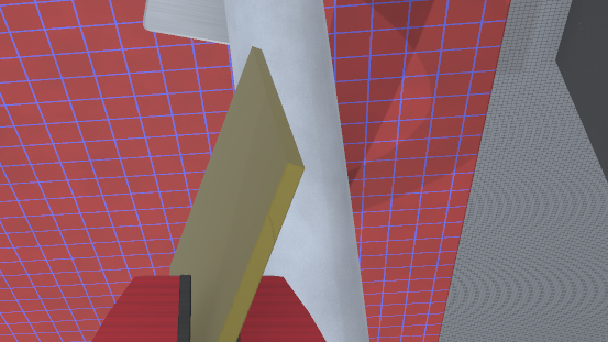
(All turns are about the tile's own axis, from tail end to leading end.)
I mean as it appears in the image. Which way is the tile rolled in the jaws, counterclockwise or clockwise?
Clockwise
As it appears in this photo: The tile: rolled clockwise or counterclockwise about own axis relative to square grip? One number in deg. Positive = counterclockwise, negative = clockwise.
-19.7
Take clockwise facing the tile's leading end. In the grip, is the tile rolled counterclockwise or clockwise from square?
Counterclockwise
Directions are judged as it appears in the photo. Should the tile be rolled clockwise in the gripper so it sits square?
No
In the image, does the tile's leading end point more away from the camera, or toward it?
Away
